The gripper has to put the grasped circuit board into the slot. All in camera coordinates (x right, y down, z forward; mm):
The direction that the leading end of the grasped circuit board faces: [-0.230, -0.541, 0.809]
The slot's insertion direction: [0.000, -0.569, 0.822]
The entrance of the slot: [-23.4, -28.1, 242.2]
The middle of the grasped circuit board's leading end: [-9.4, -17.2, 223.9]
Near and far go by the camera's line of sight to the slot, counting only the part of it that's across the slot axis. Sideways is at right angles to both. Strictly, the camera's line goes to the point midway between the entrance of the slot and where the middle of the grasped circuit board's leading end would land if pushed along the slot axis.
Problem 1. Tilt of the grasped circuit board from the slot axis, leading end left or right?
left
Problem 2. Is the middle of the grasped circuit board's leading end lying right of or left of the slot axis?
right
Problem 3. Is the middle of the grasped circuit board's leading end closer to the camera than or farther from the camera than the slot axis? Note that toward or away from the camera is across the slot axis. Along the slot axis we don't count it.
closer
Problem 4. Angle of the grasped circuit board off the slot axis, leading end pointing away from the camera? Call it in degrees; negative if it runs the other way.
+3
